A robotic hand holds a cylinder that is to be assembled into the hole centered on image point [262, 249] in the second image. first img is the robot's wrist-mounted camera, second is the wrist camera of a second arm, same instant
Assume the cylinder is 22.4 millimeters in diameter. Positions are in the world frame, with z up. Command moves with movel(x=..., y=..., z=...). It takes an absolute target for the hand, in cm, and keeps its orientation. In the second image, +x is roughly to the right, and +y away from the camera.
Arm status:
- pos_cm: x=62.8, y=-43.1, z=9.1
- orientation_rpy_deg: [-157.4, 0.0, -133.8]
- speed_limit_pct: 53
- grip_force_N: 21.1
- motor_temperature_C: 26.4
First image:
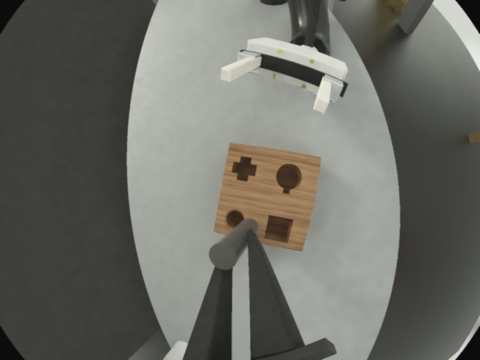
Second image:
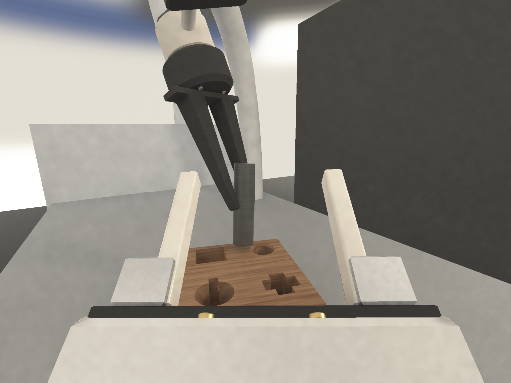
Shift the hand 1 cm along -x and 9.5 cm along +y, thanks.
movel(x=61.8, y=-33.6, z=9.1)
